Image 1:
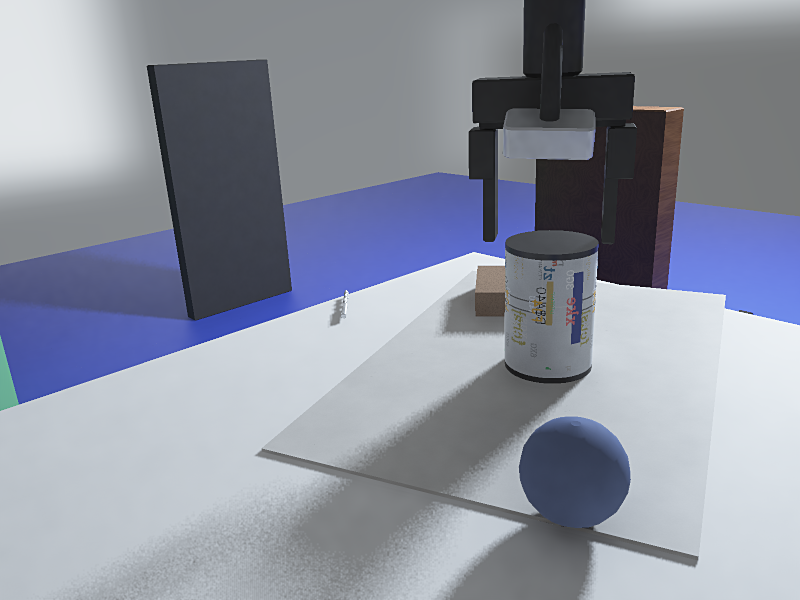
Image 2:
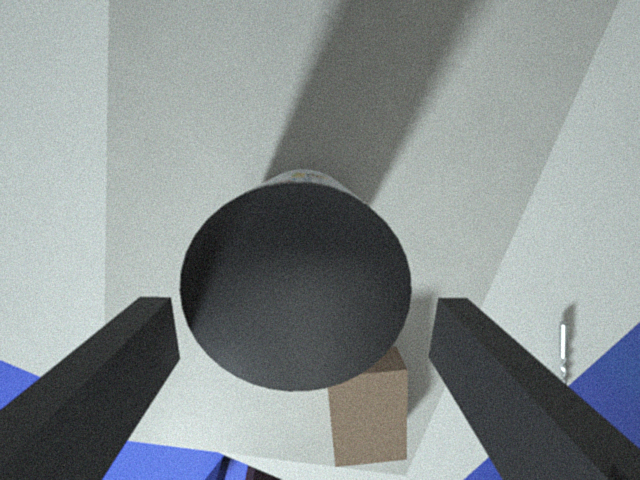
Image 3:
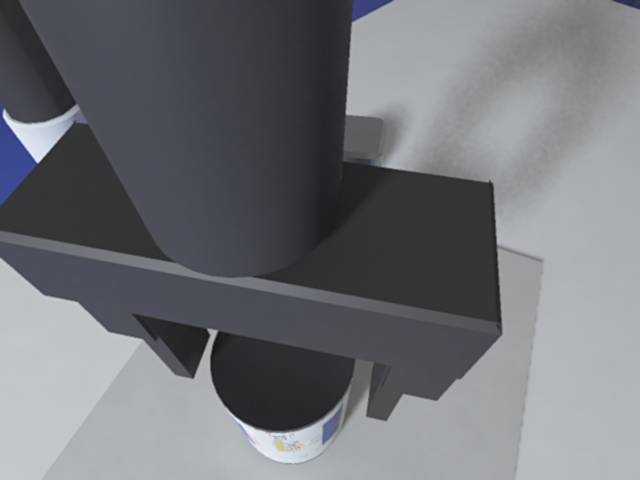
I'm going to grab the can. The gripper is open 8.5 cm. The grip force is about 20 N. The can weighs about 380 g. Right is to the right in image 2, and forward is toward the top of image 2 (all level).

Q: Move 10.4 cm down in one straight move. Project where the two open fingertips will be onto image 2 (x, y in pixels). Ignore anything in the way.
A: [247, 237] and [367, 239]

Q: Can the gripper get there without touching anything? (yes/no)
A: no
